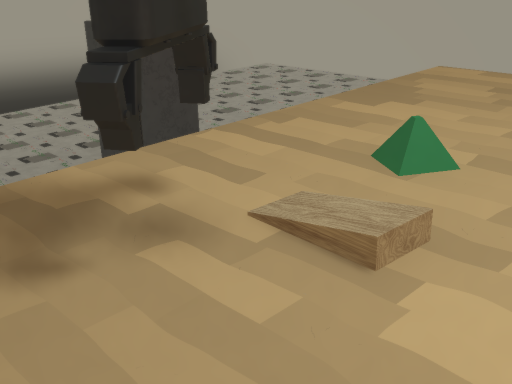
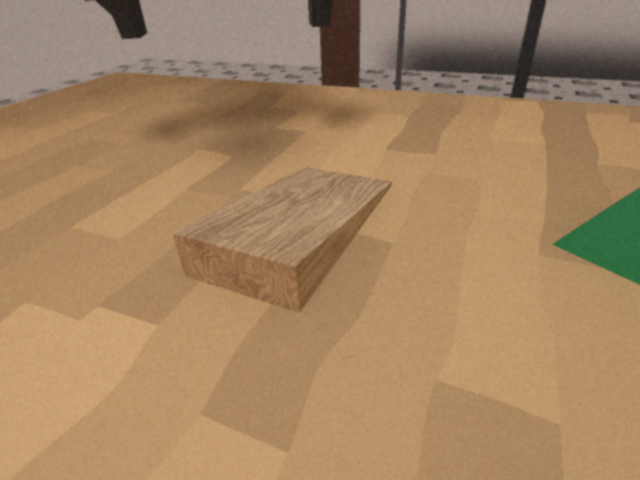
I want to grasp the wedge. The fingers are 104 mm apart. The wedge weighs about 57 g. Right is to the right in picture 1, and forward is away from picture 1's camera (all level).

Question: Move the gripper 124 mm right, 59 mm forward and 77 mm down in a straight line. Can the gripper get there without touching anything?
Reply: No
